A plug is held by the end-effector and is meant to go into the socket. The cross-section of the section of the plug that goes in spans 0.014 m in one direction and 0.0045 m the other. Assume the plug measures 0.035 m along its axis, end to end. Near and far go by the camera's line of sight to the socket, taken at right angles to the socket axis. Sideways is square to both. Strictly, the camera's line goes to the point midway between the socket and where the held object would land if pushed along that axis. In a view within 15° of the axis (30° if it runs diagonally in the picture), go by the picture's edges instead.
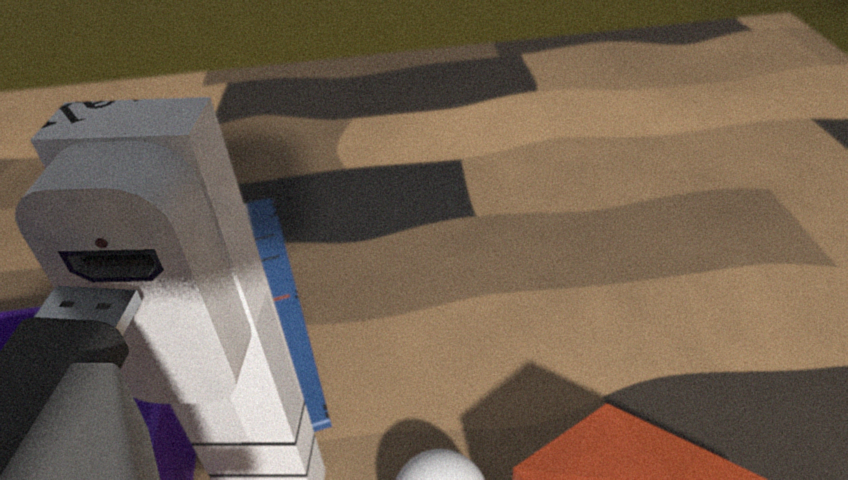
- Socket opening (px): [114, 266]
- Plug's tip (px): [101, 295]
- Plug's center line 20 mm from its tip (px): [42, 393]
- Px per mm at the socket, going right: 6.3
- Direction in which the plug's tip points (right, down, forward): [0.07, -0.68, 0.73]
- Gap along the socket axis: 4 mm
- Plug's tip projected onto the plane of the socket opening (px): [110, 281]
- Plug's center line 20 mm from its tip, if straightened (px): [46, 391]
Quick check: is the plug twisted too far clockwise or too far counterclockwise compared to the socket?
clockwise
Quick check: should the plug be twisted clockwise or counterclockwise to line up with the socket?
counterclockwise
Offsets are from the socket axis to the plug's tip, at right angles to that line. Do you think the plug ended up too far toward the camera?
No
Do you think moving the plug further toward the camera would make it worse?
No
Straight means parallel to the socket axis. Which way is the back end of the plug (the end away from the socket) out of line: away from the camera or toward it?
Away from the camera
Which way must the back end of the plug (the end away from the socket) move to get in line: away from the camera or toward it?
Toward it
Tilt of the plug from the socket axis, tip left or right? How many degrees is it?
1.2° right
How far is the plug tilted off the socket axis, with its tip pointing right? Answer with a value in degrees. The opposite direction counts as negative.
1.2
